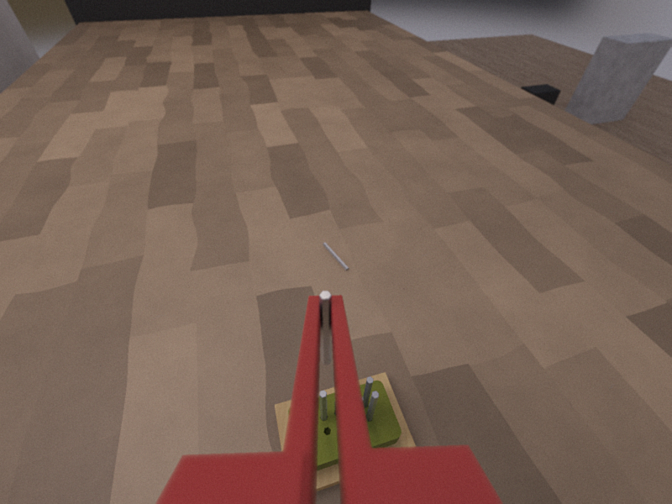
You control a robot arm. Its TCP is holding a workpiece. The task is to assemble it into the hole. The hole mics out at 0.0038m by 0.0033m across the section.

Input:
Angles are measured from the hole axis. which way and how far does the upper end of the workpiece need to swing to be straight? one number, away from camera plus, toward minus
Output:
-4°

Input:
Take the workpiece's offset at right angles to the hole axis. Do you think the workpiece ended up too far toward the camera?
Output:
No
